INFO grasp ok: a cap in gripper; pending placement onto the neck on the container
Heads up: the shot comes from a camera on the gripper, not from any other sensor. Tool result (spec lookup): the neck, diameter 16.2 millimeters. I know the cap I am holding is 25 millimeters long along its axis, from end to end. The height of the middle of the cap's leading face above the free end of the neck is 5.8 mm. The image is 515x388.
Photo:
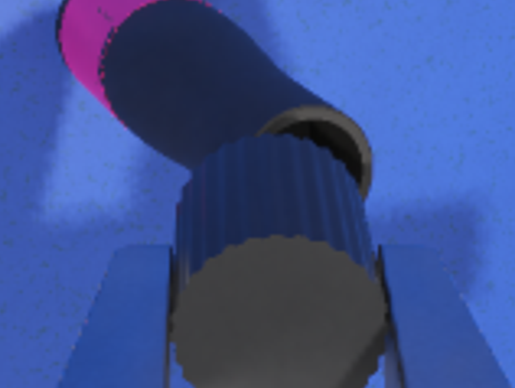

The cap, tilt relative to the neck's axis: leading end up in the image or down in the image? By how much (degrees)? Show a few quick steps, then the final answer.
Leading end at (269, 221)
20 mm back along its center line: (277, 308)
If it were straight, that would be at (341, 287)
The difference has a component of 17.9 px down in the image
At about 9.68 px/mm, that's 17.9 / 9.68 = 1.8 mm
Its back end leans asin(1.8 / 20) = 5° that way, so its leading end points up in the image
Final answer: 5° up

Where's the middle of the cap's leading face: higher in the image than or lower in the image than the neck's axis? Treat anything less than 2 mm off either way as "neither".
Lower

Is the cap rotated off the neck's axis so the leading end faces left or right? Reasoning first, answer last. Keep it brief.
Leading end at (269, 221)
20 mm back along its center line: (277, 308)
If it were straight, that would be at (341, 287)
The difference has a component of 60.0 px left
At about 9.82 px/mm, that's 60.0 / 9.82 = 6.1 mm
Its back end leans asin(6.1 / 20) = 18° that way, so its leading end points right
Final answer: Right

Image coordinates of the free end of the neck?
(307, 177)

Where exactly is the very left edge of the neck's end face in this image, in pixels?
(238, 184)

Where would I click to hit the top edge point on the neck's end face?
(309, 106)

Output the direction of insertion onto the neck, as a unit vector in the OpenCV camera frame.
[-0.31, -0.35, 0.89]

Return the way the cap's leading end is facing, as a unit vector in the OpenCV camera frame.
[0.00, -0.45, 0.89]

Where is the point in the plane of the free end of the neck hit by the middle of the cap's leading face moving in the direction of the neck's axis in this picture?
(251, 204)

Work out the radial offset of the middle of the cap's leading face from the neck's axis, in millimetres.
7.1
